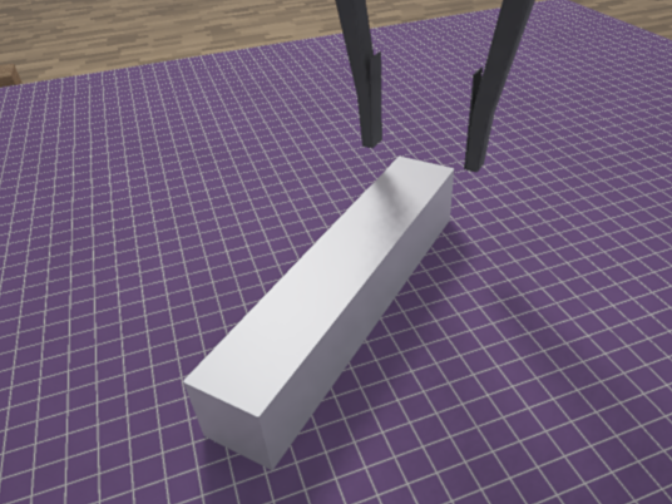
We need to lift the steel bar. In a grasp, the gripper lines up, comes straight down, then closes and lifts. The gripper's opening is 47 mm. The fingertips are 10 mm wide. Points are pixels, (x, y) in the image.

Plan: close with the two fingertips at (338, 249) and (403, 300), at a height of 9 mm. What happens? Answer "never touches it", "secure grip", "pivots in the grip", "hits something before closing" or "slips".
pivots in the grip
